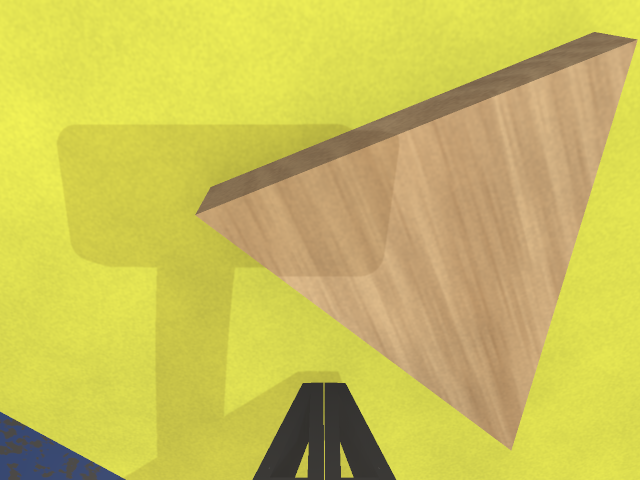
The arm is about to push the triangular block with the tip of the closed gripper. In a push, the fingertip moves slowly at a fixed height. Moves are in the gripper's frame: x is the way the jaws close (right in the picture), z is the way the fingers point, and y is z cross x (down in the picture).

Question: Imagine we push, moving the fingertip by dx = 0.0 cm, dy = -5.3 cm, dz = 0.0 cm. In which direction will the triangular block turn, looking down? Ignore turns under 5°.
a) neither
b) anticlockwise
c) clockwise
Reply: c

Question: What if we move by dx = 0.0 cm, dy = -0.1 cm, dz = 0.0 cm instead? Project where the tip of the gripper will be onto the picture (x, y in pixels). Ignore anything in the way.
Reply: [324, 398]
